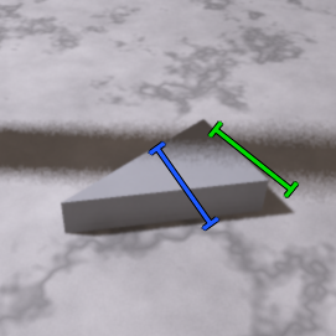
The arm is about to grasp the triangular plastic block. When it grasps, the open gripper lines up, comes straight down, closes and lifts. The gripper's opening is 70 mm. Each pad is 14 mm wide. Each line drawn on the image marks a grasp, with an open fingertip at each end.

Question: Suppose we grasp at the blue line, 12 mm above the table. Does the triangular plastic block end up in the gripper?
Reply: Yes
